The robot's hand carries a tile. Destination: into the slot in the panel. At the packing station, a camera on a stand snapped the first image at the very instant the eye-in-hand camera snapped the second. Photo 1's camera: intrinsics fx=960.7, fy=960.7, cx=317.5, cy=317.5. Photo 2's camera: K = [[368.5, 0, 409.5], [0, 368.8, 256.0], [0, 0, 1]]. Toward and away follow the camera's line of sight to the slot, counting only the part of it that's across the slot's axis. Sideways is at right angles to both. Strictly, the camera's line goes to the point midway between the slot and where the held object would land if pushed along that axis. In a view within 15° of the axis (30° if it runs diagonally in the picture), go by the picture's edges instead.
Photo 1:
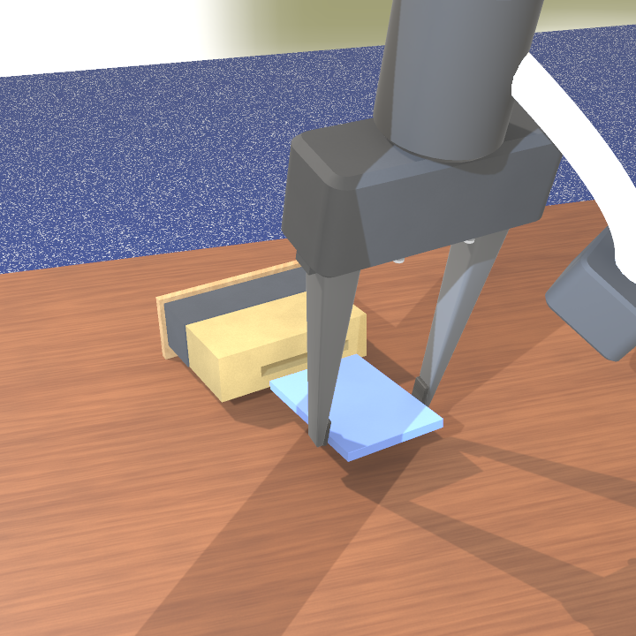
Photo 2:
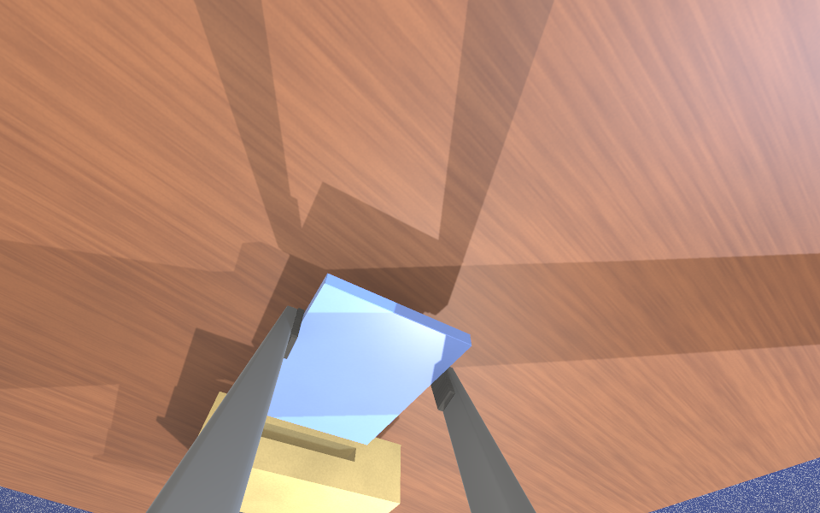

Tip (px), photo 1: (314, 371)
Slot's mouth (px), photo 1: (305, 357)
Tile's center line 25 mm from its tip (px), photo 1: (338, 391)
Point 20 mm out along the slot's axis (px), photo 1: (324, 374)
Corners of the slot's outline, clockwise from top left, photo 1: (260, 366), (348, 339), (348, 349), (261, 377)
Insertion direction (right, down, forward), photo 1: [-0.50, -0.40, 0.77]
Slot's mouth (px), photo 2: (299, 439)
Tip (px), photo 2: (312, 423)
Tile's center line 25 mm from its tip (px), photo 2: (335, 394)
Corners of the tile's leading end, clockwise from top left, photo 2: (253, 399), (368, 434), (366, 445), (249, 410)
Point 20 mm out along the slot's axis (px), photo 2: (316, 416)
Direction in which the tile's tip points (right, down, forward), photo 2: [-0.50, 0.69, 0.52]
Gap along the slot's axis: 11.2 mm
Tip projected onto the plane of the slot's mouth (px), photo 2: (303, 435)
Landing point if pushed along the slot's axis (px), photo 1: (303, 361)
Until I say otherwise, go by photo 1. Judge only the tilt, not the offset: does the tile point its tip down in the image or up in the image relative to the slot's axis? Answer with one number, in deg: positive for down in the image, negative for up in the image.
1
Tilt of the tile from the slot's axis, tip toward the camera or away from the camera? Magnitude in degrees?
Away, 3 degrees
